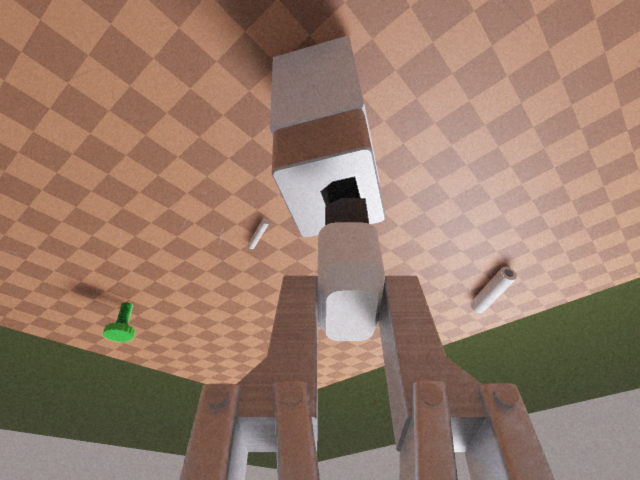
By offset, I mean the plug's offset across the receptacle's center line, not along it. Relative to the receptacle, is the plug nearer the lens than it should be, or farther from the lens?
Nearer
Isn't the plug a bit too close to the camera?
Yes
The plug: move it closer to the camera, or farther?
Farther
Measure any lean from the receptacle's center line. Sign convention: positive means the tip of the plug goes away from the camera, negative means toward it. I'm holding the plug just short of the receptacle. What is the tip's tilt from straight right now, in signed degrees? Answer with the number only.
10
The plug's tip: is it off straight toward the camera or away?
Away, by 10°.
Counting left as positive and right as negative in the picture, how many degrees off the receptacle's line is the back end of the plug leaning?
2°
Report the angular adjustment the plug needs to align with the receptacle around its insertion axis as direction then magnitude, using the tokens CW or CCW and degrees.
CCW 15
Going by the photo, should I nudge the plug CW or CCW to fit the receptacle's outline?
Nudge it 15° CCW.
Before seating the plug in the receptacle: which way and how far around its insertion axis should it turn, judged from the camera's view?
counterclockwise 15°
